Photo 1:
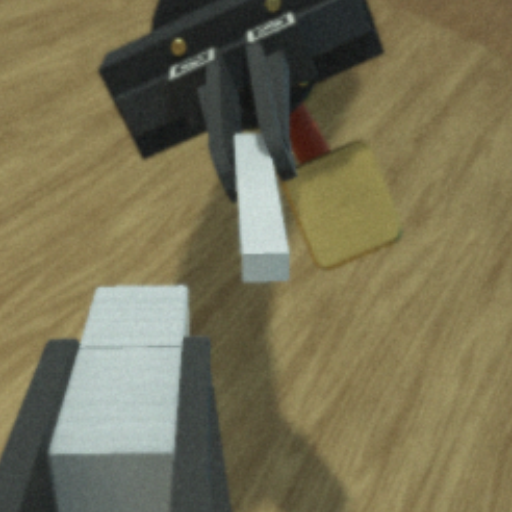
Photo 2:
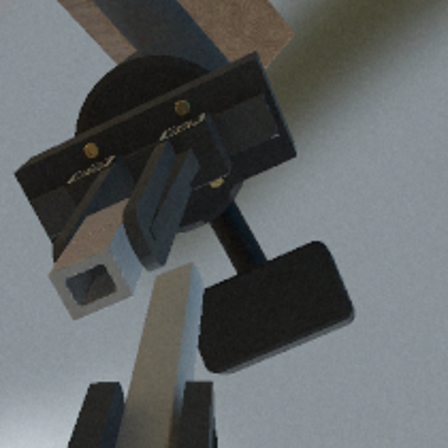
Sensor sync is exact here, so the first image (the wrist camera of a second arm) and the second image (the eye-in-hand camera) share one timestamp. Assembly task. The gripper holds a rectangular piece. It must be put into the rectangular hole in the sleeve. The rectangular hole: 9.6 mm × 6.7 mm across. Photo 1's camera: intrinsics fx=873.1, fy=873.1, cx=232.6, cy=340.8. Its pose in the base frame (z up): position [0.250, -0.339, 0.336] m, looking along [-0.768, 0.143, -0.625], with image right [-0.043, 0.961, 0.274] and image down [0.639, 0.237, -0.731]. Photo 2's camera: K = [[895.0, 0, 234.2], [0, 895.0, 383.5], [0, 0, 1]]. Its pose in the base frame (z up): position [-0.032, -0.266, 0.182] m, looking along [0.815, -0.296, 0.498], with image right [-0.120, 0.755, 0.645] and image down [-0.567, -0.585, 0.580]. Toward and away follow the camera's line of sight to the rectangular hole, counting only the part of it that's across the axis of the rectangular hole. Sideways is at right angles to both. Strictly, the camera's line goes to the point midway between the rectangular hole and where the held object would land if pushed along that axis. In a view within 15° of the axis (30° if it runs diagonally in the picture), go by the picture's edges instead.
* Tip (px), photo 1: [265, 267]
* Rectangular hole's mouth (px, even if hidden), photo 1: [143, 318]
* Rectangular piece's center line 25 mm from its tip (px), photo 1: [259, 214]
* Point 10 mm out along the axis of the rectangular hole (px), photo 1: [148, 293]
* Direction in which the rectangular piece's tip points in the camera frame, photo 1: [0.02, 0.50, -0.86]
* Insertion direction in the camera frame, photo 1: [0.02, 0.47, -0.88]
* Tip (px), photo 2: [179, 281]
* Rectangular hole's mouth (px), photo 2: [90, 285]
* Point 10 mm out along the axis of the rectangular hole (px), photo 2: [82, 302]
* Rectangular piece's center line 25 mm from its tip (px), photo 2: [170, 334]
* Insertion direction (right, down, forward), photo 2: [0.02, -0.43, 0.90]
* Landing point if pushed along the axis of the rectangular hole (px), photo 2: [184, 259]
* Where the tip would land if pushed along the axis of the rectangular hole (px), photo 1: [270, 300]

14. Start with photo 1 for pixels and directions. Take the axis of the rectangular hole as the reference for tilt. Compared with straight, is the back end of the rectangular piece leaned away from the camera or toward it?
Toward the camera

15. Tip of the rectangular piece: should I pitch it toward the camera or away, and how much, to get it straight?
Toward, 2°

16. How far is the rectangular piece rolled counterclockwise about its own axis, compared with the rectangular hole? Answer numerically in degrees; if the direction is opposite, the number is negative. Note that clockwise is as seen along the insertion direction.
-1

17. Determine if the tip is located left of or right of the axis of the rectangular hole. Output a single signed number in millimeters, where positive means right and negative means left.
21

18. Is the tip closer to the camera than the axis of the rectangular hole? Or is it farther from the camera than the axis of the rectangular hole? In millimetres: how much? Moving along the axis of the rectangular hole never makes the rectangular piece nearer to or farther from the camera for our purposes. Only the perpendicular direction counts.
4 mm closer

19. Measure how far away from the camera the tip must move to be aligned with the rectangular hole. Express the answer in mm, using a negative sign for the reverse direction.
4

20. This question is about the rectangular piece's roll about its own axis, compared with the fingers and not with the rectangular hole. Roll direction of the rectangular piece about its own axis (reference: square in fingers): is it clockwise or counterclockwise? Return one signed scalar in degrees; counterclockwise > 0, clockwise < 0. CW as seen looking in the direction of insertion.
22
